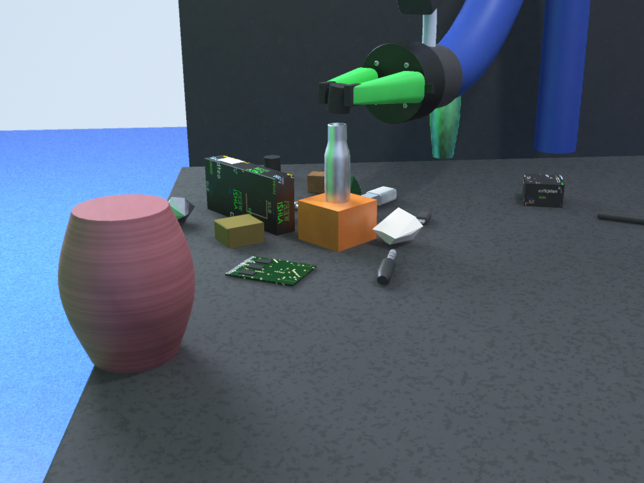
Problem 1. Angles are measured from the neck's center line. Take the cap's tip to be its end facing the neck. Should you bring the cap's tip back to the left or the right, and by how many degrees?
The right, 7°
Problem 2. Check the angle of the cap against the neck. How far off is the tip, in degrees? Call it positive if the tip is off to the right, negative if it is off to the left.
-7°
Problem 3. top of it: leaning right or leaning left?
right
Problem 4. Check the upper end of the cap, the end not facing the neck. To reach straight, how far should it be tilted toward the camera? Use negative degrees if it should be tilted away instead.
-4°
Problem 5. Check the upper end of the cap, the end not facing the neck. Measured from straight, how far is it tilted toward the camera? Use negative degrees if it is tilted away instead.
4°
